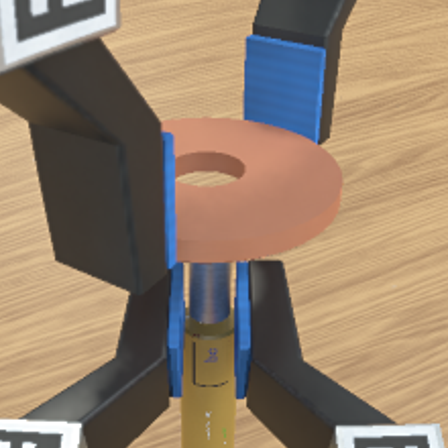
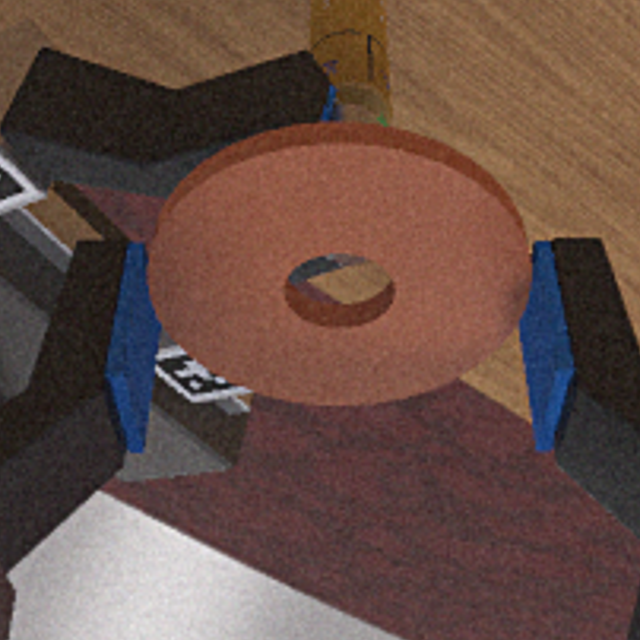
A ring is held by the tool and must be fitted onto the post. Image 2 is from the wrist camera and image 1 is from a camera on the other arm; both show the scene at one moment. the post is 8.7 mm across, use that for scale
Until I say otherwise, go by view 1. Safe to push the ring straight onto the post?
Yes. It's lined up and straight, so slide it straight on.

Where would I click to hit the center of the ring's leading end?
(206, 188)

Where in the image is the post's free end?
(210, 199)

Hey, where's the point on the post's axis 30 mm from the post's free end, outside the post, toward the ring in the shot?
(213, 43)

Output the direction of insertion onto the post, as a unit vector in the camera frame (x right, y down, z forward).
[-0.01, 0.82, 0.57]

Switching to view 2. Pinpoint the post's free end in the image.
(351, 252)

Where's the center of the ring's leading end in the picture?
(339, 268)

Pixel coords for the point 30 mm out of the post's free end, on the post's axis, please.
(353, 443)

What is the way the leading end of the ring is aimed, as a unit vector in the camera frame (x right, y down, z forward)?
[-0.01, -0.69, 0.72]

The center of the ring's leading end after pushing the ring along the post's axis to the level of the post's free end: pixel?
(339, 252)

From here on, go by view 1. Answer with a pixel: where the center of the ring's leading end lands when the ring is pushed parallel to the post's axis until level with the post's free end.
(206, 202)
